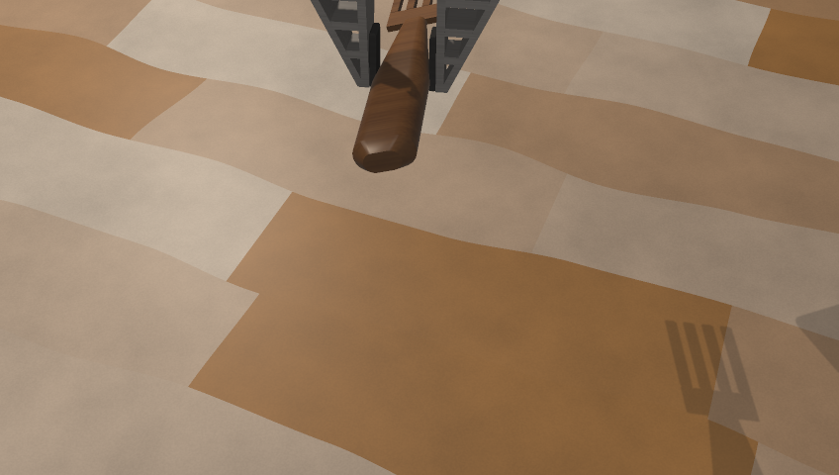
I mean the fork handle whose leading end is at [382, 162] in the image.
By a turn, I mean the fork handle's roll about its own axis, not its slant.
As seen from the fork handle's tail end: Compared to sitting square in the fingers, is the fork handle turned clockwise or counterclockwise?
clockwise
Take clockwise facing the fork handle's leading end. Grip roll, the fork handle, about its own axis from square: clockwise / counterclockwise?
counterclockwise
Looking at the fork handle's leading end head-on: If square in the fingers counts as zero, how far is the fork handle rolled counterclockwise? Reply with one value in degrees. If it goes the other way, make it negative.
16
